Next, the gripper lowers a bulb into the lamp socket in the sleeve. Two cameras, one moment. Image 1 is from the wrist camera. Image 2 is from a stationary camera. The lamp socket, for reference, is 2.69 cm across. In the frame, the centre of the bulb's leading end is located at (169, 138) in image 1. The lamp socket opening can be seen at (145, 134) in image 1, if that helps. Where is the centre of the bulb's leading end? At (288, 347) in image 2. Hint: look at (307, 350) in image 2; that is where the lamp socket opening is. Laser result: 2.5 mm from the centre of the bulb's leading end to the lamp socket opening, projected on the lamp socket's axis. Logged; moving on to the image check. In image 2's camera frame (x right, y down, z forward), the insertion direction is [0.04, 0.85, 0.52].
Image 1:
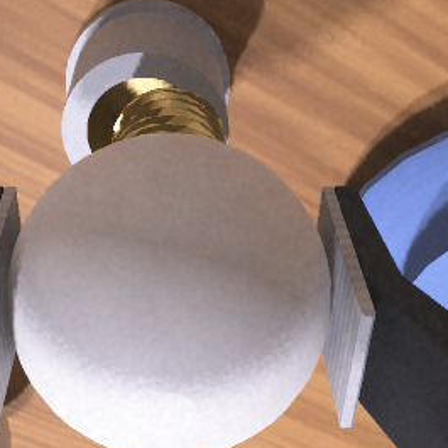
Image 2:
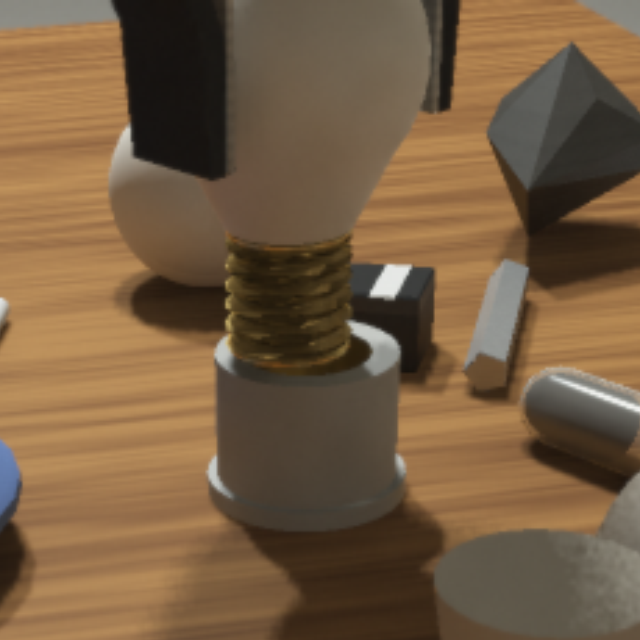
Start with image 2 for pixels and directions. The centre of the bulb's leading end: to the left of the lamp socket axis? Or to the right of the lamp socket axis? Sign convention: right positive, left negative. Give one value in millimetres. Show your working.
Leading end at (288, 347), lamp socket at (307, 350)
Gap along the axis ≈ 2.5 mm
Pushed straight in, it lands at (288, 358)
Its miss has a component of 18.4 px left
Scale that way ≈ 4.86 px/mm
Offset = 18.4 / 4.86 = 3.8 mm
Answer: -3.8

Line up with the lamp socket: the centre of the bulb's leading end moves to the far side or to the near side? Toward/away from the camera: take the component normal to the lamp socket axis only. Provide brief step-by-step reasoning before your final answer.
Image 2: leading end at (288, 347), lamp socket at (307, 350)
Image 1: leading end at (169, 138), lamp socket at (145, 134)
Let g be the gap along the axis, d the offset away from image 2's camera, and s the offset to the right in image 2
s ≈ -3.8 mm
In image 2 it looks 0.8 mm out along the axis: 0.93 g + 0.37 d = 0.8
In image 1 it looks 5.4 mm across the axis (right is positive): -0.65 d - 0.76 s = 5.4
Solving: g = 2.4 mm, d = -3.9 mm
Answer: far side
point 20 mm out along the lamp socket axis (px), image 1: (143, 177)
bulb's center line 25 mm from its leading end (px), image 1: (169, 194)
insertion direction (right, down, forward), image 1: [0.00, -0.59, 0.81]
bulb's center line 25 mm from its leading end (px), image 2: (288, 228)
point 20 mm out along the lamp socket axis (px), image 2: (307, 257)
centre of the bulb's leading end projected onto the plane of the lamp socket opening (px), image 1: (169, 133)
